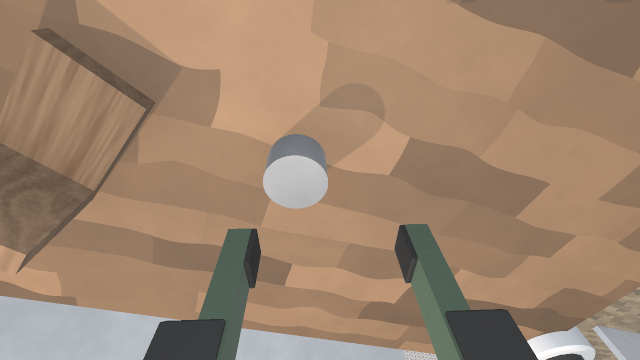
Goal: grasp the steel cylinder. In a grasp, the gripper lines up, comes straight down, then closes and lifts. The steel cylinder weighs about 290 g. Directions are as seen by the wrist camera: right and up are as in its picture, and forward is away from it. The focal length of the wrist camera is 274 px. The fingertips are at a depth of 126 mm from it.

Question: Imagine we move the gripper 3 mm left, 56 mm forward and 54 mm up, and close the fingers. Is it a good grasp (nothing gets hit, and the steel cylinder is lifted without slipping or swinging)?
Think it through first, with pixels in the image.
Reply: Open fingertips: (274, 139) and (369, 138)
Their height above the table: 4 mm
Way in: a finger hits the steel cylinder at (270, 168).
Answer: No
